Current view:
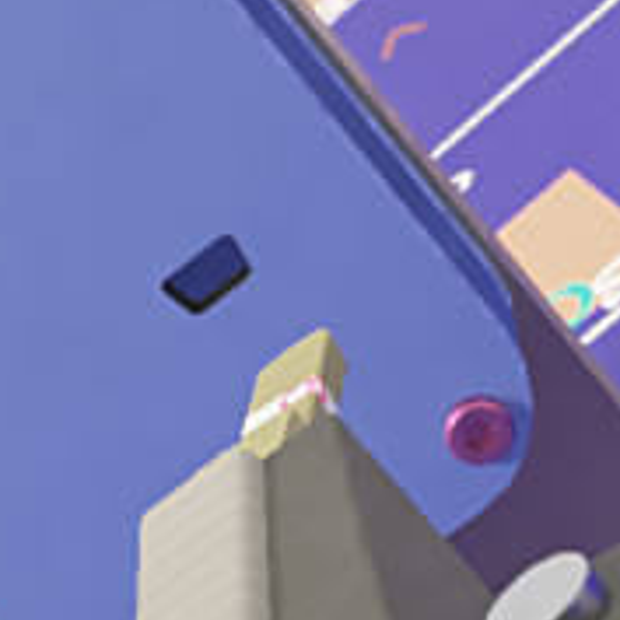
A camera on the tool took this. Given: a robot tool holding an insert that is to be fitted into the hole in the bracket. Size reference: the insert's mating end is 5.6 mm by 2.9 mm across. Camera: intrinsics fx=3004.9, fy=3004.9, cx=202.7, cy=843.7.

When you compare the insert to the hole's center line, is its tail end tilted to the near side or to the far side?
Far side
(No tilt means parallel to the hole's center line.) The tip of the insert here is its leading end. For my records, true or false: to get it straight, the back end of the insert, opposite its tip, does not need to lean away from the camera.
True
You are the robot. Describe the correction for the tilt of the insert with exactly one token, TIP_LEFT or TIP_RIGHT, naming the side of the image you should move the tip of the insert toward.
TIP_LEFT
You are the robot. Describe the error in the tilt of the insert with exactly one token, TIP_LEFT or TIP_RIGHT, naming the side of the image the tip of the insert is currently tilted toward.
TIP_RIGHT
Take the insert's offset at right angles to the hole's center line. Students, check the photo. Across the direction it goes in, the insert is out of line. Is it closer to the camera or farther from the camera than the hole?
Closer
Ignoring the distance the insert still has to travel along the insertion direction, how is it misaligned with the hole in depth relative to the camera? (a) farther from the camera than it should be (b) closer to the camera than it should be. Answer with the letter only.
b
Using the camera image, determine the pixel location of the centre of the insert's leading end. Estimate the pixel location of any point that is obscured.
(311, 348)
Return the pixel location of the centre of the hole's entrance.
(209, 277)
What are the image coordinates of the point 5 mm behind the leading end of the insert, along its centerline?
(301, 389)
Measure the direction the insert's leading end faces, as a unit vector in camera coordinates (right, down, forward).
[0.15, -0.63, 0.76]
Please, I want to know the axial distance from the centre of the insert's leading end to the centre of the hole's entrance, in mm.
24.5
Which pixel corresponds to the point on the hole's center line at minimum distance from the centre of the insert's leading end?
(209, 421)
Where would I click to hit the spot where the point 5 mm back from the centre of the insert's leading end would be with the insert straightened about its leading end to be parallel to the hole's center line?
(313, 380)
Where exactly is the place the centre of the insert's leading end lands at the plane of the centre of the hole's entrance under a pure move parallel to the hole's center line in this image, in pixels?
(301, 209)
